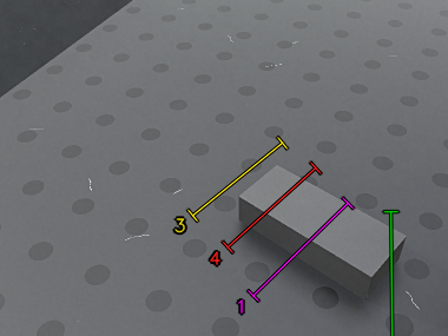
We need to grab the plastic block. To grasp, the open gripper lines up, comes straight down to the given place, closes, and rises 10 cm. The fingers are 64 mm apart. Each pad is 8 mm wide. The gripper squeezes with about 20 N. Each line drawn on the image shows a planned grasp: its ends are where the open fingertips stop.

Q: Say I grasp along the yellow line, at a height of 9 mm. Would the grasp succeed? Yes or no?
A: No
